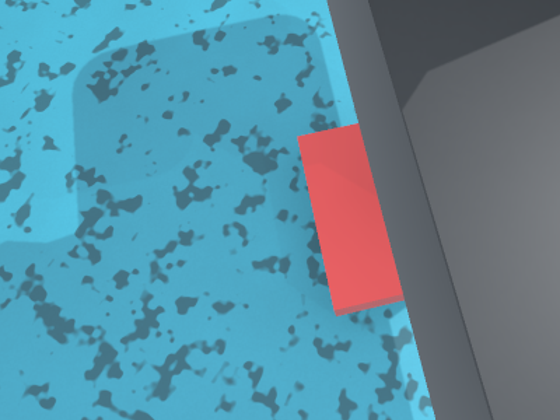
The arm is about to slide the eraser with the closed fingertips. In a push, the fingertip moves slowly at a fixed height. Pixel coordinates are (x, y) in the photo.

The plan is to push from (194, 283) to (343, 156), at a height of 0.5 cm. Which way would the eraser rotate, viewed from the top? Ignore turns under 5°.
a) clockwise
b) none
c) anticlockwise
a
